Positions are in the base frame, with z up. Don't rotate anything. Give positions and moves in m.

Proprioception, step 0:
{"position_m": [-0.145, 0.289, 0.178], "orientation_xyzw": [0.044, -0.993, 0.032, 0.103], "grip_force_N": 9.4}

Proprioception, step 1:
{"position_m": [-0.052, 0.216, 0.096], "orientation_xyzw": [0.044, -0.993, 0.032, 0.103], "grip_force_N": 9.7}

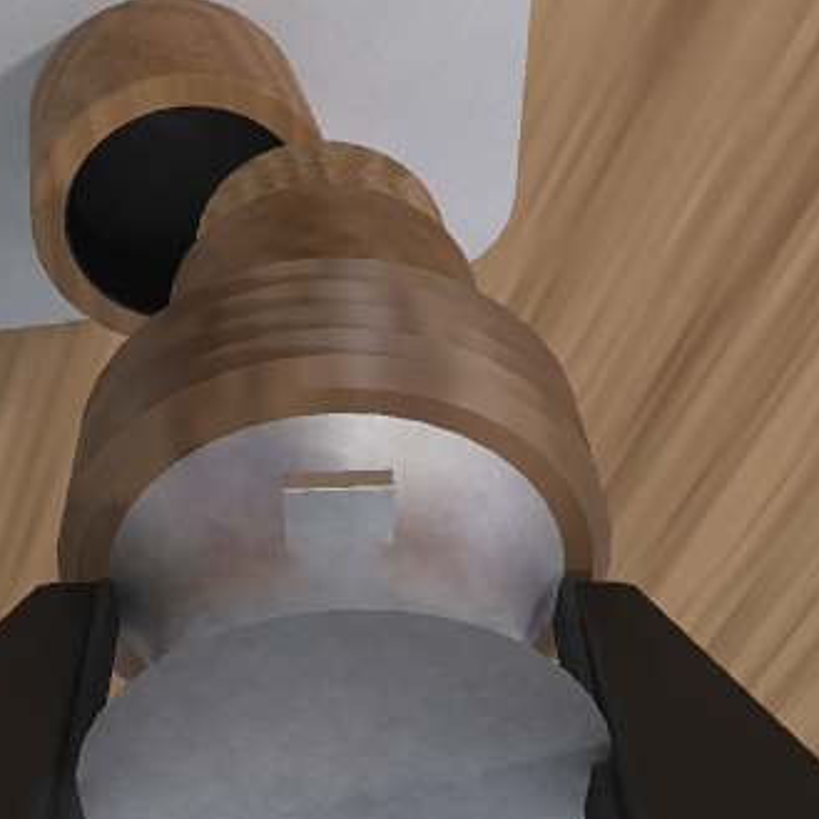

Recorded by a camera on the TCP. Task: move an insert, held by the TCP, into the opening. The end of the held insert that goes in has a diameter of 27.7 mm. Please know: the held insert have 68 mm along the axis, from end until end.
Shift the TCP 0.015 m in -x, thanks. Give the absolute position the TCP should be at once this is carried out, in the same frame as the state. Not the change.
[-0.067, 0.216, 0.096]
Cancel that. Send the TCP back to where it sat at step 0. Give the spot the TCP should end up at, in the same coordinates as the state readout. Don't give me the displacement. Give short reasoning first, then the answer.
Now at [-0.052, 0.216, 0.096]
Move by [-0.093, 0.073, 0.082]
x: -0.052 - 0.093 = -0.145
y: 0.216 + 0.073 = 0.289
z: 0.096 + 0.082 = 0.178
=> [-0.145, 0.289, 0.178]
